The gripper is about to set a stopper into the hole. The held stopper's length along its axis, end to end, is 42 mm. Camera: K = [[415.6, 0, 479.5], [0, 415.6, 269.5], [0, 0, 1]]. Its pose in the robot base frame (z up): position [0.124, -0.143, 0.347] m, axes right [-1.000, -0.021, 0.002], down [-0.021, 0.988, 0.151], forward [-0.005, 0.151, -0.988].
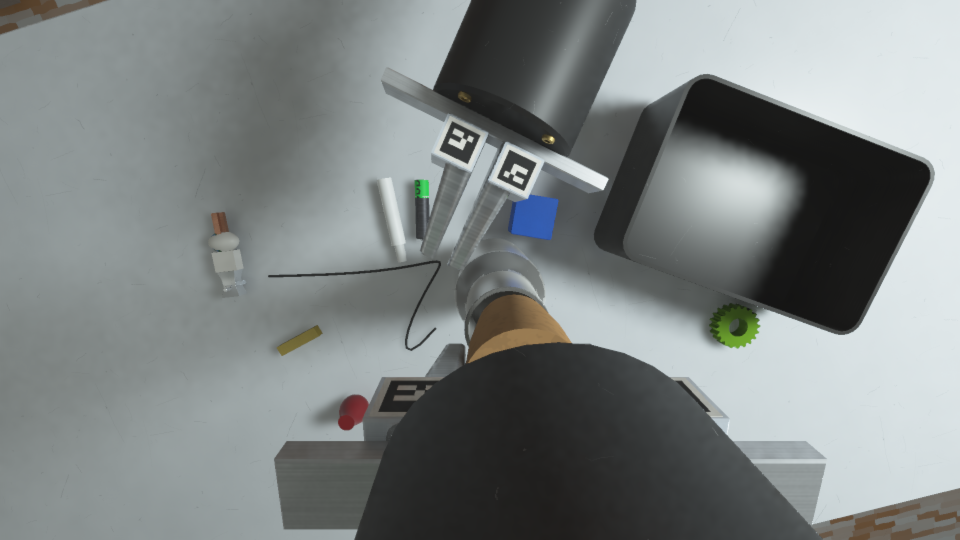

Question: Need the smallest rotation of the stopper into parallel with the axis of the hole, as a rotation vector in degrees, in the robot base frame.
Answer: [5, 0, 0]
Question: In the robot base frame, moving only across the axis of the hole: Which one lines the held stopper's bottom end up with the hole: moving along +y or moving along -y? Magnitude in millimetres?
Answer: +y, 5.6 mm
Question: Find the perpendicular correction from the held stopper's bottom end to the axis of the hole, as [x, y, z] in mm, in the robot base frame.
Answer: [0.6, 5.6, 0.0]
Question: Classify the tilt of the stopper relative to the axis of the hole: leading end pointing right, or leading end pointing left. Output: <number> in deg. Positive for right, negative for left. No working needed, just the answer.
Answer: 1
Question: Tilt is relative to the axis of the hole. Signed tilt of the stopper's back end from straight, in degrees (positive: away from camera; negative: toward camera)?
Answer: +5°
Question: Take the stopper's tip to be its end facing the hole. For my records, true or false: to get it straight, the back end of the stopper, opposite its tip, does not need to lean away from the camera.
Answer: True
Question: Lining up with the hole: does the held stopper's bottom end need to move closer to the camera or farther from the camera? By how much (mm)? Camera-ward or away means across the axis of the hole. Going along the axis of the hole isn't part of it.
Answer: farther, 5.2 mm
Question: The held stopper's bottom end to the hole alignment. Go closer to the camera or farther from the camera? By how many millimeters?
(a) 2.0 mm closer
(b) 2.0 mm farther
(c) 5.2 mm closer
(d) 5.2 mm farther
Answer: d
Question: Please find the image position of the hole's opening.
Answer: (508, 329)
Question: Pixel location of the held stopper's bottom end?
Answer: (513, 329)
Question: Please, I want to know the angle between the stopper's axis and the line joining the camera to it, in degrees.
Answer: 23°
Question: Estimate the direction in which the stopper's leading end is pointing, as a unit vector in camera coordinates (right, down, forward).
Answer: [0.00, -0.24, 0.97]
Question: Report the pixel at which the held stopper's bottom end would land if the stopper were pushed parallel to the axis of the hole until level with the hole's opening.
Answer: (510, 316)
